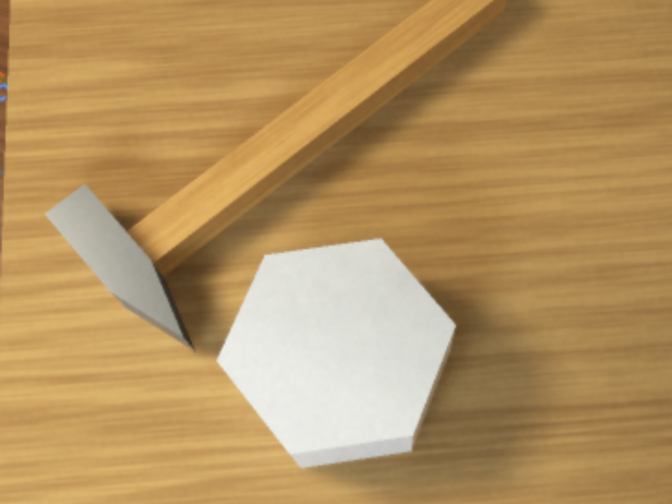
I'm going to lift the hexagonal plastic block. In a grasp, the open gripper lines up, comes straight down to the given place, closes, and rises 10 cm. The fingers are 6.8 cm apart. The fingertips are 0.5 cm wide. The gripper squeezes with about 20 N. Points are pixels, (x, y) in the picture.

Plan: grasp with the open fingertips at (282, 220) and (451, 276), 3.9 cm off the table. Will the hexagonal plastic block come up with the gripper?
No
